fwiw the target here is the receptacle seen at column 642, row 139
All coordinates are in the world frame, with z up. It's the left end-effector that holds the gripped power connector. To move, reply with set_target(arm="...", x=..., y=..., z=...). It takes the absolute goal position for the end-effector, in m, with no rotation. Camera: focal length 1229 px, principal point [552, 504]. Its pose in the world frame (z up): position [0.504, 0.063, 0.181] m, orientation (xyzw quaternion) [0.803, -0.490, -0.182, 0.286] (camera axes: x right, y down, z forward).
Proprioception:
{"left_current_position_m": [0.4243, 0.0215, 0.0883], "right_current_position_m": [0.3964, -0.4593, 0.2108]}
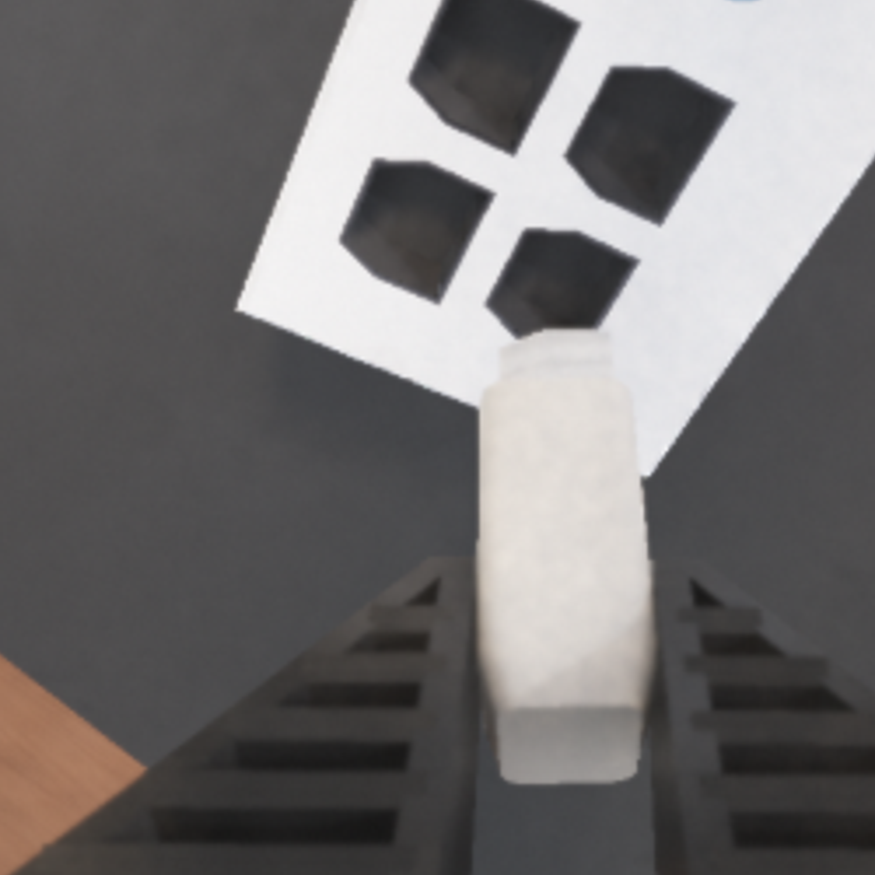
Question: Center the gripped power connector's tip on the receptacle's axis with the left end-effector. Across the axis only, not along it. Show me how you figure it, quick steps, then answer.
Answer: Now at [0.4243, 0.0215, 0.0883]
Move by [0.0246, 0.0006, 0.0000]
x: 0.4243 + 0.0246 = 0.4489
y: 0.0215 + 0.0006 = 0.0221
z: 0.0883 + 0.0000 = 0.0883
Answer: set_target(arm="left", x=0.4489, y=0.0221, z=0.0883)

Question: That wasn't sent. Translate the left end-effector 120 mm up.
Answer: set_target(arm="left", x=0.4243, y=0.0215, z=0.2083)
